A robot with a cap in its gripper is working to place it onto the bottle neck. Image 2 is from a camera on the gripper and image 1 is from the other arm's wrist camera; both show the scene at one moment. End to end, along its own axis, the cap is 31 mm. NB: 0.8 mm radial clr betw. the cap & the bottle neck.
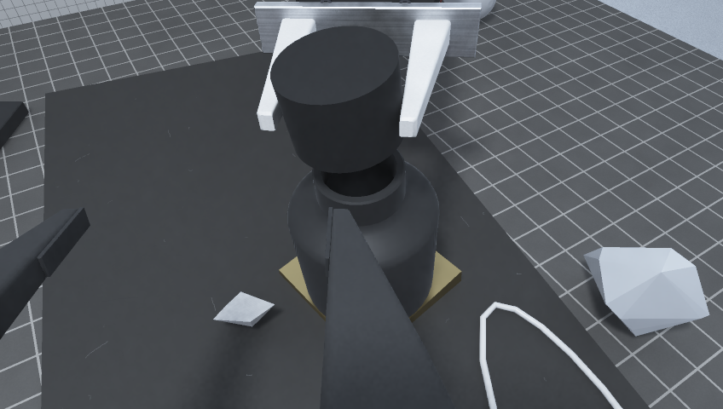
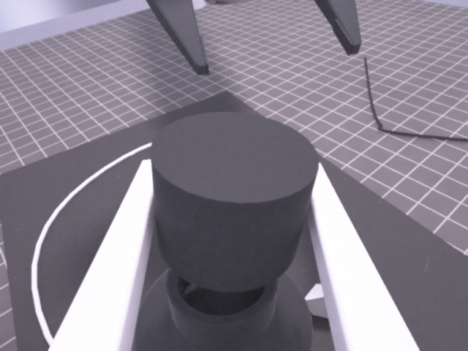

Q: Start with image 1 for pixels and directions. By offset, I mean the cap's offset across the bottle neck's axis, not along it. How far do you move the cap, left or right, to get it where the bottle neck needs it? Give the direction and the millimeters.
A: 2.3 mm right

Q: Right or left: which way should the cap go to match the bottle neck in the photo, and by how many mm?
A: Right, 2.3 mm

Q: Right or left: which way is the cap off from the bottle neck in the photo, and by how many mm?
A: Left, 2.3 mm

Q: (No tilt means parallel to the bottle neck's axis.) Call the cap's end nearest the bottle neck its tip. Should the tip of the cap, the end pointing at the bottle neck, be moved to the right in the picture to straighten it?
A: No

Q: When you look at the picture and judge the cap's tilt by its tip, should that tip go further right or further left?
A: The tip should go further left.

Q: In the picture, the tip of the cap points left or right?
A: right
